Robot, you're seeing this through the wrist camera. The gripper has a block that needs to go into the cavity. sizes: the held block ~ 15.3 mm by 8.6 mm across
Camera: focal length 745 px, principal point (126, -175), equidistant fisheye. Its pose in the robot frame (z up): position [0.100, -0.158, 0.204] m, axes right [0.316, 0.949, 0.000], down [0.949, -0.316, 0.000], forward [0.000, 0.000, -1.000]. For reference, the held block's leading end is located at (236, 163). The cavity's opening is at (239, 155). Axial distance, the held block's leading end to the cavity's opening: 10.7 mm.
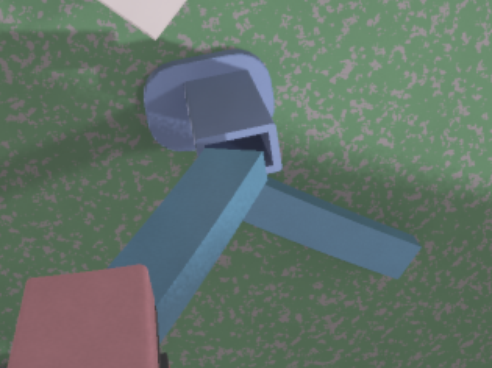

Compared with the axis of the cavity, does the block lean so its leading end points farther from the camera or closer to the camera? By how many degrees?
1 deg closer
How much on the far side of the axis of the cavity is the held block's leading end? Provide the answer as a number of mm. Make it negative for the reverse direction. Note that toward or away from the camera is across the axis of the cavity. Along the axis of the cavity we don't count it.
-3.6
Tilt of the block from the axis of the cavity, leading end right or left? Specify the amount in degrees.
31 deg right
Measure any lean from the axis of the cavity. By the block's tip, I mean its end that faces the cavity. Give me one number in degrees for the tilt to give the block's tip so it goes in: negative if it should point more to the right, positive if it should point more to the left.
+31°
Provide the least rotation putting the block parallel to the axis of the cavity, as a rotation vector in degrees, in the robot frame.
[-31, -1, 0]
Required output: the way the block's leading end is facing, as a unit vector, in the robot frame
[-0.01, 0.51, -0.86]
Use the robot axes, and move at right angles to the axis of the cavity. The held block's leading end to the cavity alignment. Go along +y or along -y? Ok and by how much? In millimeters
1.4 mm +y
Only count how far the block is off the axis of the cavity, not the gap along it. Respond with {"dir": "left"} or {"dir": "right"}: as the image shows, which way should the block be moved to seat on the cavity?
{"dir": "right"}
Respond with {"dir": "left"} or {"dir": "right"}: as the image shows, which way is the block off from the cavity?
{"dir": "left"}
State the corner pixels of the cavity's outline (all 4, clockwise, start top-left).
(204, 145), (268, 131), (273, 165), (210, 178)
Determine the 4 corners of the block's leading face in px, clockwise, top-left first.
(205, 147), (262, 150), (267, 179), (211, 175)
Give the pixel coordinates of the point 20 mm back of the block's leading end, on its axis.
(203, 210)
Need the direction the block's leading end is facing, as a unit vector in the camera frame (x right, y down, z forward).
[0.48, -0.17, 0.86]
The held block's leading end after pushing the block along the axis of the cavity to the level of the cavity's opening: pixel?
(230, 146)
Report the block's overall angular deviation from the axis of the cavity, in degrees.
31
